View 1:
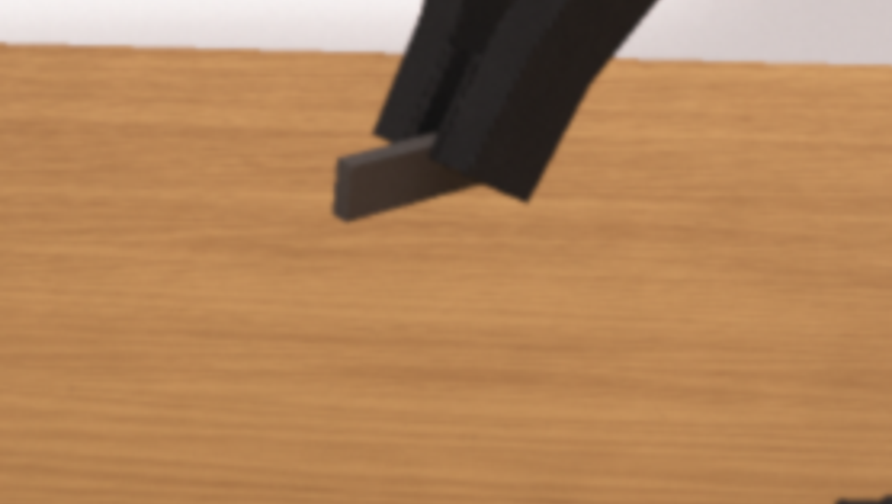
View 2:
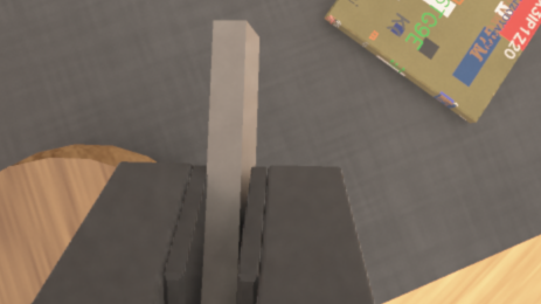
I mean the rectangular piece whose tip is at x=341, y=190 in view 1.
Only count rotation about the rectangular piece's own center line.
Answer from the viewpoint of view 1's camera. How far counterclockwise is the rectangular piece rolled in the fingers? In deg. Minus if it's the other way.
-6.1
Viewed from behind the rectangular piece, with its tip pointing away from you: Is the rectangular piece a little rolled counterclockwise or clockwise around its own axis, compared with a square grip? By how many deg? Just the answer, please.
6.1° counterclockwise
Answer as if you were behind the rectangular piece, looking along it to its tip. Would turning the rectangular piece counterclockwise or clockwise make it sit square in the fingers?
clockwise
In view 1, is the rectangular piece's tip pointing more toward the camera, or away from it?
toward
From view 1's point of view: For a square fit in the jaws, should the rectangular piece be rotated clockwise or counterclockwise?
counterclockwise
